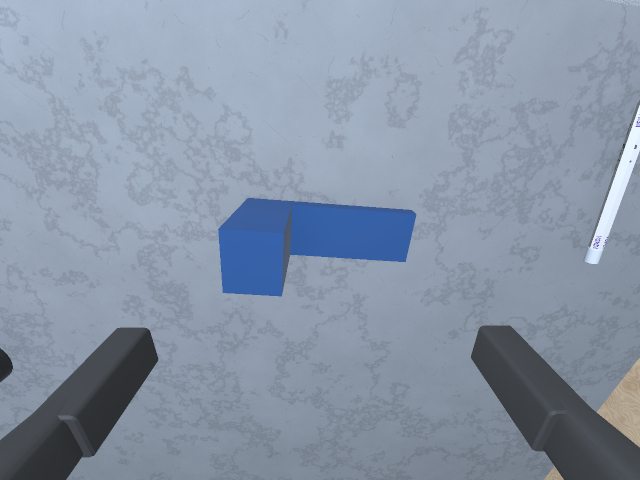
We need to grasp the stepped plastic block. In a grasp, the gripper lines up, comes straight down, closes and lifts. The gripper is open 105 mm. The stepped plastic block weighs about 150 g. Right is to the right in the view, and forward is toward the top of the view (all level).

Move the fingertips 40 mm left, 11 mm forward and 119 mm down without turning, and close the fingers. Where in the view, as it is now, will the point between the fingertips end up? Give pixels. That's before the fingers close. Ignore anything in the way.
(260, 209)

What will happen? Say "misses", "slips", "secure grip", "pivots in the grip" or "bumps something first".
secure grip

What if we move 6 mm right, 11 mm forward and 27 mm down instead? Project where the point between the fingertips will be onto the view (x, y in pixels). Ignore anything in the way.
(331, 272)
